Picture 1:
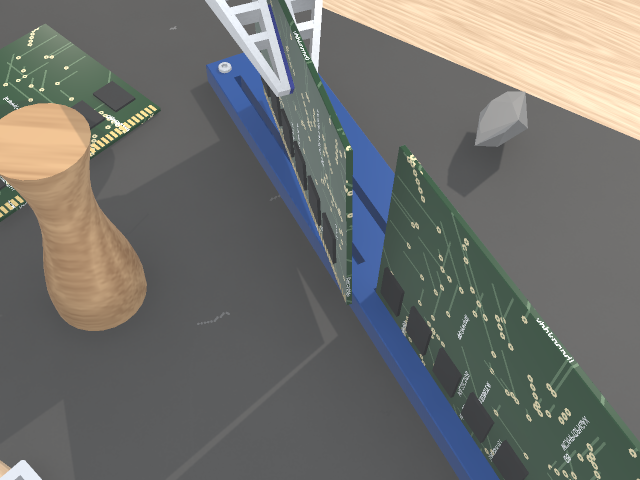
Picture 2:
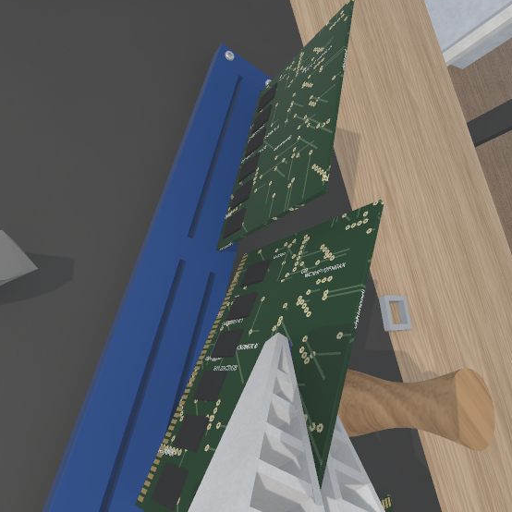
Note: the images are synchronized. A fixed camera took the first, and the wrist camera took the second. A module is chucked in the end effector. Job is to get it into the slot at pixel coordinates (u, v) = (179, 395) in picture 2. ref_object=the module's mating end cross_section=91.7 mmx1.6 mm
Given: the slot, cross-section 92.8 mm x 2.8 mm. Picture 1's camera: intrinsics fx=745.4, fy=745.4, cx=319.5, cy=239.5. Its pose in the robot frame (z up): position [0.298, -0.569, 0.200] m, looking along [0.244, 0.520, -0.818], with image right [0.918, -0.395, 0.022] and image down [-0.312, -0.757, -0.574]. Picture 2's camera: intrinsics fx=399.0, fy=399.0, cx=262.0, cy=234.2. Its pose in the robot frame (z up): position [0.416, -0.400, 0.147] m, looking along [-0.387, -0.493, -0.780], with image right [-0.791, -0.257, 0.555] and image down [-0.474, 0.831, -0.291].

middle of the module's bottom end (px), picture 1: [303, 187]
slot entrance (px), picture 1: [293, 161]
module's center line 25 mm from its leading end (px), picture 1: [299, 136]
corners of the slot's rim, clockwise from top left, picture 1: [235, 79], [241, 77], [363, 258], [355, 261]
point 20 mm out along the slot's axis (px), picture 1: [293, 119]
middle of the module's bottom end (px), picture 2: [200, 358]
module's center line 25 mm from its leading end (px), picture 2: [239, 356]
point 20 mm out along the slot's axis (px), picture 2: [205, 397]
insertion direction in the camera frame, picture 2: [-0.55, 0.29, 0.78]
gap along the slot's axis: 2.1 mm
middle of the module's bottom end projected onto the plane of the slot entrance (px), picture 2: [197, 359]
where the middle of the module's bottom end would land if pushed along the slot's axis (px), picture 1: [303, 191]
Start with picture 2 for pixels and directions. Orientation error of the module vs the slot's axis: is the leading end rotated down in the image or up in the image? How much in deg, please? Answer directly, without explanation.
up, 1°
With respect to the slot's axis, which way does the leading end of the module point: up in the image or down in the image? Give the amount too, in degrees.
up, 1°
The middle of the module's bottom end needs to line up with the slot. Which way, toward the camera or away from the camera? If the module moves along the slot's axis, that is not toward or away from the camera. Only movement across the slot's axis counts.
toward
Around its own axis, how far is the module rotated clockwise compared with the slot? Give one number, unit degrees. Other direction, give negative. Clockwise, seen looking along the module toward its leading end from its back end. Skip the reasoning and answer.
10
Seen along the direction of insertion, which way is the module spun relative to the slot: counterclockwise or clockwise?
It's spun clockwise.
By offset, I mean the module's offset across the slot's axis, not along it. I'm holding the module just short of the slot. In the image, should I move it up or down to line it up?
down
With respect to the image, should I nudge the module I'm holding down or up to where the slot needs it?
down
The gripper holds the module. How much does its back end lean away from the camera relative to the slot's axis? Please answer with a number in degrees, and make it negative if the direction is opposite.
3
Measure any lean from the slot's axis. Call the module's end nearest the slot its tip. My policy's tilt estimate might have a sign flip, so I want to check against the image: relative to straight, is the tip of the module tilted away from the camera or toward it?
The tip is tilted toward the camera.
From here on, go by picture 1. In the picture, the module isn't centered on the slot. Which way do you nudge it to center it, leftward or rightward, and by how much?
Leftward, 3.2 mm
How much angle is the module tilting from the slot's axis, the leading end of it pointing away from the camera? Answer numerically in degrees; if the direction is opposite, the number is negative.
2
